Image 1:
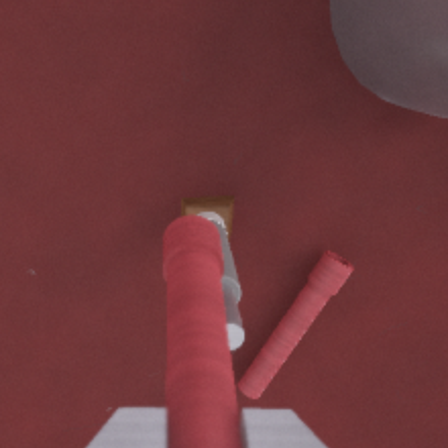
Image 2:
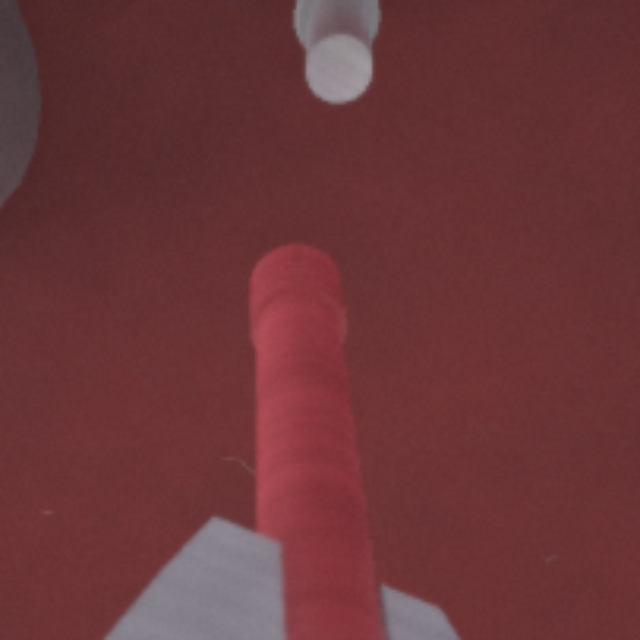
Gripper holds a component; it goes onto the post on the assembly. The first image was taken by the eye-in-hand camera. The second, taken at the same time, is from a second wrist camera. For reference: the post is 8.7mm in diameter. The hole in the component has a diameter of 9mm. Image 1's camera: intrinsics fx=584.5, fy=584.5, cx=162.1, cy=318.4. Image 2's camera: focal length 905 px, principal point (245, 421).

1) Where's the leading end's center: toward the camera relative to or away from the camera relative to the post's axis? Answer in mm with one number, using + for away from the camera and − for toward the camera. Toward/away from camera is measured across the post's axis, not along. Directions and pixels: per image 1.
-31
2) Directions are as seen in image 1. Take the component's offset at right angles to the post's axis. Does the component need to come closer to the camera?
No.
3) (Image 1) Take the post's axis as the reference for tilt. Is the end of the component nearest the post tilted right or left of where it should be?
right
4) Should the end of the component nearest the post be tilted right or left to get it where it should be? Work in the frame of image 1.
left
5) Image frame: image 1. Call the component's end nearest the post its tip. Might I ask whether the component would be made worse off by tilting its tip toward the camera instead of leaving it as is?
Yes
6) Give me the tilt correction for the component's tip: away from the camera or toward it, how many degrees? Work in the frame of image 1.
Away from the camera, 4°
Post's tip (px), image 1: (228, 337)
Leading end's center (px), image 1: (191, 240)
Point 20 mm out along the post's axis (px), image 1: (237, 385)
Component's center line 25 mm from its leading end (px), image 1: (195, 301)
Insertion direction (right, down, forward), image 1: [-0.01, -0.54, 0.84]
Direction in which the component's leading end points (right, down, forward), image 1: [0.01, -0.59, 0.80]
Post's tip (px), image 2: (339, 69)
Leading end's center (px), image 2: (295, 284)
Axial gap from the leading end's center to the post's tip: 2 mm
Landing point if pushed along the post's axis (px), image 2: (295, 276)
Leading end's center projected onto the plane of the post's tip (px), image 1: (191, 236)
